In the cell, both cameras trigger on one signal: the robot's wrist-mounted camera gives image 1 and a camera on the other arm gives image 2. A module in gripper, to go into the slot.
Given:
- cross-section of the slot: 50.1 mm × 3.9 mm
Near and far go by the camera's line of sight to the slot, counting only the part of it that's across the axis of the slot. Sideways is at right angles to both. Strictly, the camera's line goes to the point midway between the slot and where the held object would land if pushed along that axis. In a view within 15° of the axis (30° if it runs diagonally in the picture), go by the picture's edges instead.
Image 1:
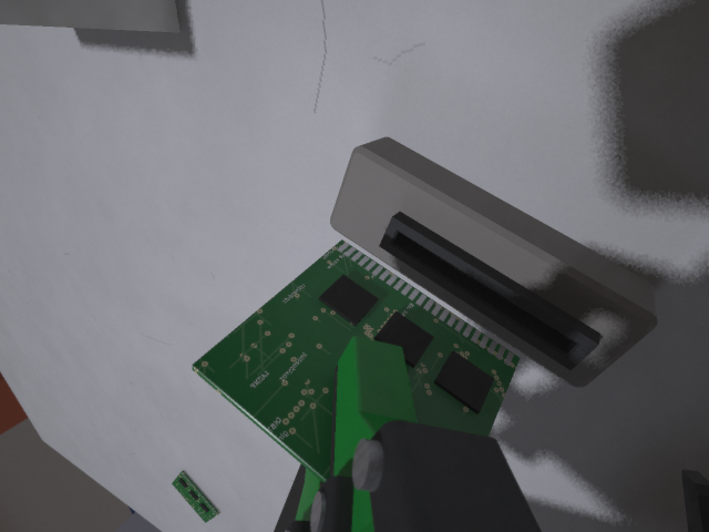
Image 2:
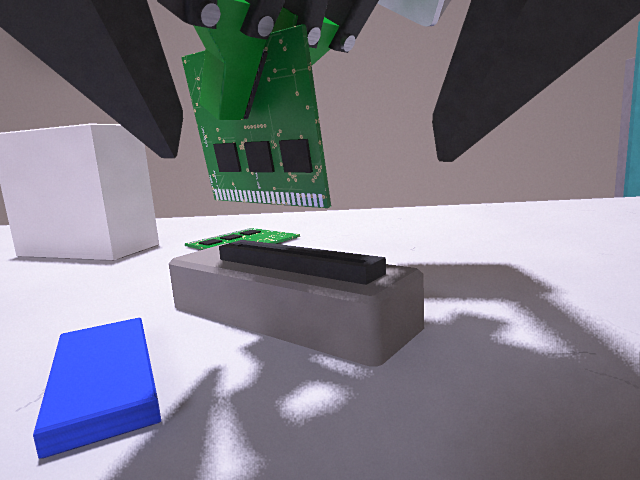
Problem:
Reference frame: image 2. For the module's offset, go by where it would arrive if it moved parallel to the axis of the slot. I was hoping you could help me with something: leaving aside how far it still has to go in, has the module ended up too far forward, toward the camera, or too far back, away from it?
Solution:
back

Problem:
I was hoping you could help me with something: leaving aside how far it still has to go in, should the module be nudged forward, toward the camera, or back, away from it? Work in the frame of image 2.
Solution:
forward

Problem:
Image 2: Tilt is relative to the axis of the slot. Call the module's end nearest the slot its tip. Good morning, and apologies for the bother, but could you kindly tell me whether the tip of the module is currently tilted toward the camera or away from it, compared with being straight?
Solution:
Away

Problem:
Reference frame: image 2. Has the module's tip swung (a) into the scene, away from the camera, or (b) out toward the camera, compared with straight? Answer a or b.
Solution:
a

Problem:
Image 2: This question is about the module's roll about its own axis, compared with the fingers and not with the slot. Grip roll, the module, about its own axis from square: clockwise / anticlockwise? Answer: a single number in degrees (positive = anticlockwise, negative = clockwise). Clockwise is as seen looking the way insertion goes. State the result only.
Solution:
3

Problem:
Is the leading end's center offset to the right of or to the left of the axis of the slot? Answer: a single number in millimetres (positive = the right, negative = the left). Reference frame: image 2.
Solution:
-7

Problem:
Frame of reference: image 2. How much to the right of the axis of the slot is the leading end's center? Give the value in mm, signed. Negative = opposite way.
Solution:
-7

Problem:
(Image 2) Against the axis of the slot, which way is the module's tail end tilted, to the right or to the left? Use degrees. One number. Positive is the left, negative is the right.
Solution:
5
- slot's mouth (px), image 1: [477, 290]
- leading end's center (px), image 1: [424, 296]
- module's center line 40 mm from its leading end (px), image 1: [319, 435]
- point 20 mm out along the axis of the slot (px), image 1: [450, 332]
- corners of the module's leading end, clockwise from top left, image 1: [344, 240], [518, 356], [514, 359], [342, 244]
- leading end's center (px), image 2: [266, 203]
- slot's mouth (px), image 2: [293, 251]
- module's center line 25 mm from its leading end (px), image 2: [250, 118]
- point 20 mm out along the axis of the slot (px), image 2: [288, 183]
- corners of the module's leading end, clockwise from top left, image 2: [215, 200], [219, 199], [330, 206], [326, 208]
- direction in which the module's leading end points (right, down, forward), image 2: [0.14, 0.93, 0.34]
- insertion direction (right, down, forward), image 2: [0.06, 0.97, 0.22]
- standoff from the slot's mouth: 14 mm
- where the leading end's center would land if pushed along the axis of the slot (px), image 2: [270, 248]
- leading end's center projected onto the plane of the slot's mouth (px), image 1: [445, 271]
